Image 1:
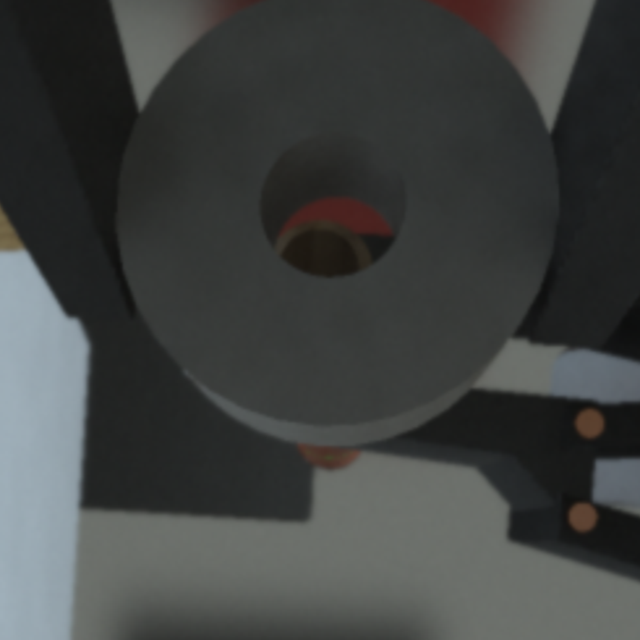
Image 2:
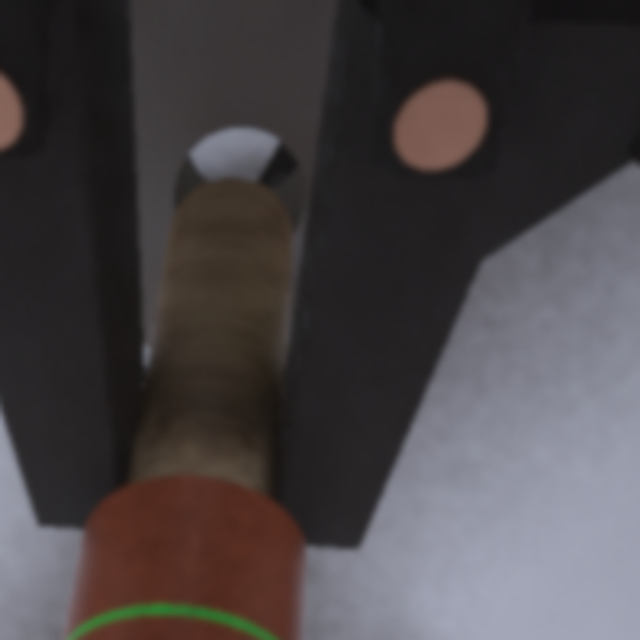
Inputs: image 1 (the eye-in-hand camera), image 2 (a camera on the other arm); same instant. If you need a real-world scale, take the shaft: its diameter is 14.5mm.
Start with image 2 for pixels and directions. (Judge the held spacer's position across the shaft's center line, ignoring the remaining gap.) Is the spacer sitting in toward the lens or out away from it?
in

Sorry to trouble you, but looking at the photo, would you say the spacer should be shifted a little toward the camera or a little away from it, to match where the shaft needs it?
away

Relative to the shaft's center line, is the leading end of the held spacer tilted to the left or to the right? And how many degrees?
0°
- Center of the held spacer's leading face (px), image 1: (335, 259)
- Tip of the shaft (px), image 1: (317, 269)
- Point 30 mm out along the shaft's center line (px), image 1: (308, 144)
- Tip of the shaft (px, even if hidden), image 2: (231, 230)
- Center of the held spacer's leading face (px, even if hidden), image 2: (239, 200)
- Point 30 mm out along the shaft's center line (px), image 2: (248, 91)
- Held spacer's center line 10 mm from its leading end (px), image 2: (245, 152)
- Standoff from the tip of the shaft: 2.3 mm
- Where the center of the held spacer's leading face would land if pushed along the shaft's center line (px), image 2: (238, 211)
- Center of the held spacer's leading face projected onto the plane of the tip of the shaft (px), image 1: (335, 265)

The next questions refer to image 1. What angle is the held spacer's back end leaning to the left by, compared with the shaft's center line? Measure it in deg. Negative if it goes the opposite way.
1

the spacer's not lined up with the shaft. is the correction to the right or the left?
to the left
